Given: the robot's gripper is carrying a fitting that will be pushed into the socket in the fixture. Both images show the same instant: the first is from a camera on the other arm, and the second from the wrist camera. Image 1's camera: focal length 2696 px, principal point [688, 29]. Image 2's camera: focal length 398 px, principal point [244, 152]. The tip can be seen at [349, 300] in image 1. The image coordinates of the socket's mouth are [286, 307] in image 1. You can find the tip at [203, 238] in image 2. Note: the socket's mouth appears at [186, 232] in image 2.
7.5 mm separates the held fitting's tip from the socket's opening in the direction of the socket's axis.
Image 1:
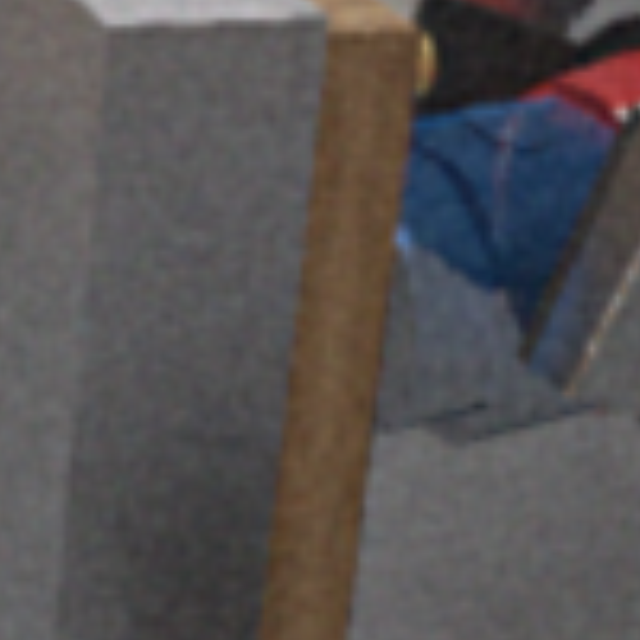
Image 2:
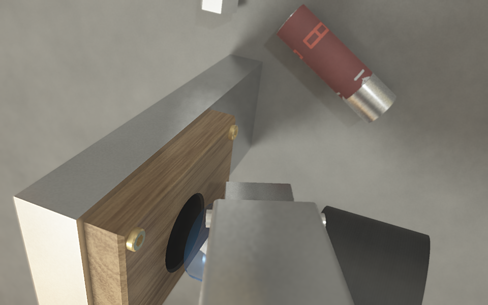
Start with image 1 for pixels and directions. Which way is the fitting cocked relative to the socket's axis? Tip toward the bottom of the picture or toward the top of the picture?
Down
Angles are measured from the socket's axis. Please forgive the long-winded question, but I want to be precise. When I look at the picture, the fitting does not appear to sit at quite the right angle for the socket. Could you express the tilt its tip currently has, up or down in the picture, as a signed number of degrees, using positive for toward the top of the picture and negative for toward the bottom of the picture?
-5.8°
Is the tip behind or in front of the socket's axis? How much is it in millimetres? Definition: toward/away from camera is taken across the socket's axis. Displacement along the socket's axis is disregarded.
0 mm
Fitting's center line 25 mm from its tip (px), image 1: [539, 258]
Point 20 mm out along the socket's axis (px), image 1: [450, 290]
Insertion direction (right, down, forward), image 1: [-0.84, 0.04, -0.55]
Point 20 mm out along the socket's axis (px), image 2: [233, 249]
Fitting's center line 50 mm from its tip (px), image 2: [329, 283]
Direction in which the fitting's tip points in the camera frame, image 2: [-0.91, -0.24, 0.35]
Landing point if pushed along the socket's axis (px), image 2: [186, 232]
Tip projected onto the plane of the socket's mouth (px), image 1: [286, 307]
